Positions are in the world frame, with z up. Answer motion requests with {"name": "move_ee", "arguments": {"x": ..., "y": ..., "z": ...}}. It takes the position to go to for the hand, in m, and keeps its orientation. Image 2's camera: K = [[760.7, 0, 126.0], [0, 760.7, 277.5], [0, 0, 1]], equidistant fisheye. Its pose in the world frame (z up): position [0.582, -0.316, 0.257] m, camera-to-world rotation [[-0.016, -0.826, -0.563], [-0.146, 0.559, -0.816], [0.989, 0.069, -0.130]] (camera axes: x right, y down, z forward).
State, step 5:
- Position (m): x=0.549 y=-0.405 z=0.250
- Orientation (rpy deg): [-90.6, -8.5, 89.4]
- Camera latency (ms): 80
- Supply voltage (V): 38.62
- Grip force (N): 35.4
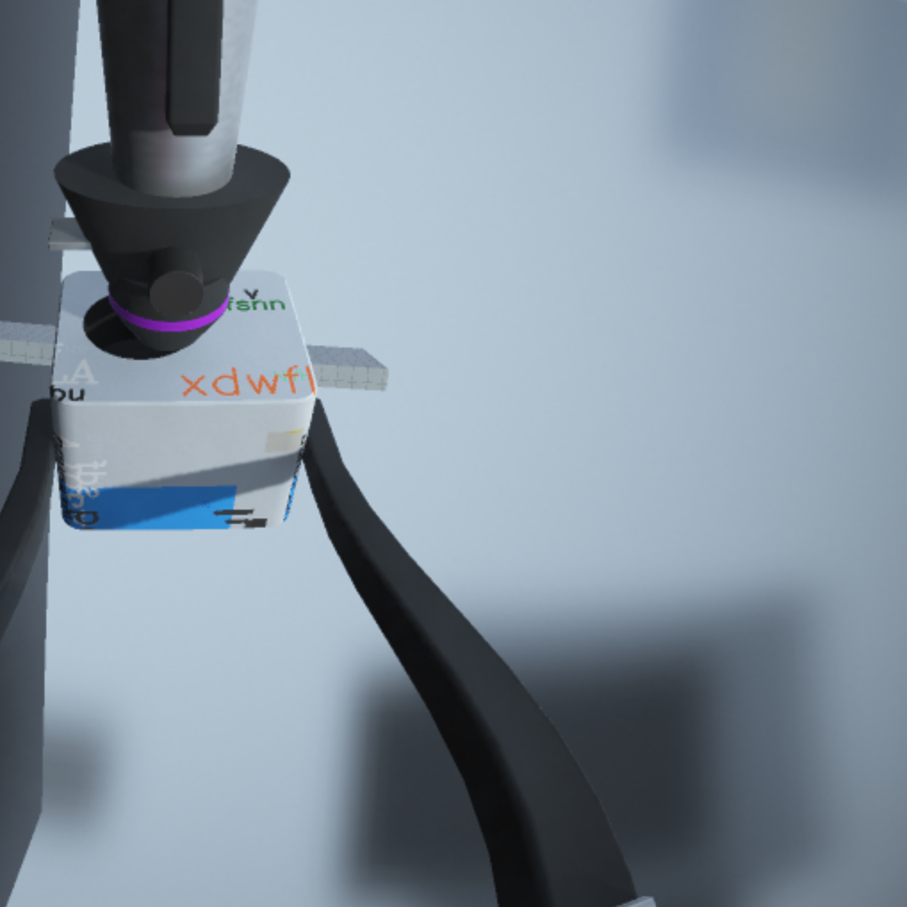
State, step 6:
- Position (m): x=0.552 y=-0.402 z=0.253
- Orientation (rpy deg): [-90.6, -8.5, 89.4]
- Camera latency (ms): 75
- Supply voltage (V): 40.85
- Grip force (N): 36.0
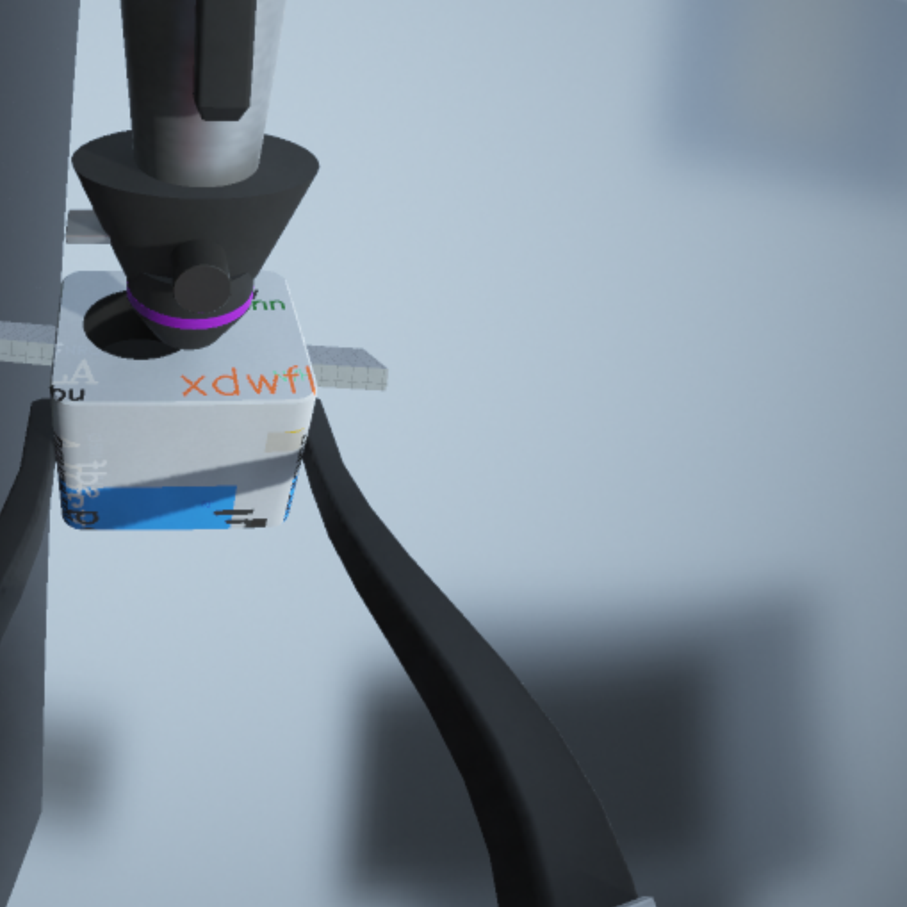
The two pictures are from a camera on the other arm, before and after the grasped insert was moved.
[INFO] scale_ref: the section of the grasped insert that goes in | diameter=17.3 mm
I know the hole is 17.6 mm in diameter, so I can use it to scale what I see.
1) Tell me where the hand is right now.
x=0.552 y=-0.402 z=0.253
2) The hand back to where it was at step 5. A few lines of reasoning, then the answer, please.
Now at x=0.552 y=-0.402 z=0.253
Move by x=-0.003 y=-0.003 z=-0.003
x: 0.552 - 0.003 = 0.549
y: -0.402 - 0.003 = -0.405
z: 0.253 - 0.003 = 0.250
So: {"name": "move_ee", "arguments": {"x": 0.549, "y": -0.405, "z": 0.250}}
